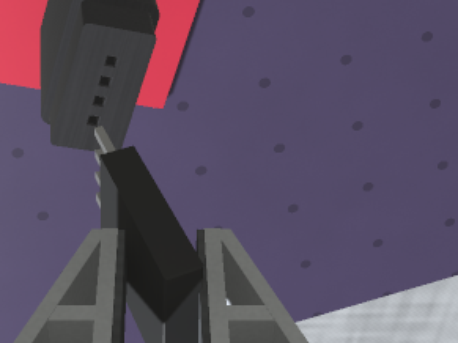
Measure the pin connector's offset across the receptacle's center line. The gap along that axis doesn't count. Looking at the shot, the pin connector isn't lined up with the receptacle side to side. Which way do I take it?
Right

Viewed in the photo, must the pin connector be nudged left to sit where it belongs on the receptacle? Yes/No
No

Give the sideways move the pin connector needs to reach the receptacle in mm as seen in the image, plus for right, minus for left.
+2 mm

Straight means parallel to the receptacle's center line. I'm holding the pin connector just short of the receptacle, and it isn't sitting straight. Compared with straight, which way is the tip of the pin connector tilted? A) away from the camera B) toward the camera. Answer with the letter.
B

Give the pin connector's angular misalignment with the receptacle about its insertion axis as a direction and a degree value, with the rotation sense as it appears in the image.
anticlockwise 16.0 deg

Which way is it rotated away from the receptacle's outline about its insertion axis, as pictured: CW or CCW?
CCW

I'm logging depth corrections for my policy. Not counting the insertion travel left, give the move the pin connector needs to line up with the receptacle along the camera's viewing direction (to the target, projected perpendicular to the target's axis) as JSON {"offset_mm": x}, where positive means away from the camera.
{"offset_mm": 4}

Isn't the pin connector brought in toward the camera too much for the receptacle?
Yes

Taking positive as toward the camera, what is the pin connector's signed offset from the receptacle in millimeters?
+4 mm

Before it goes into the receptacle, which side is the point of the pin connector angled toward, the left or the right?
It's angled toward the left.
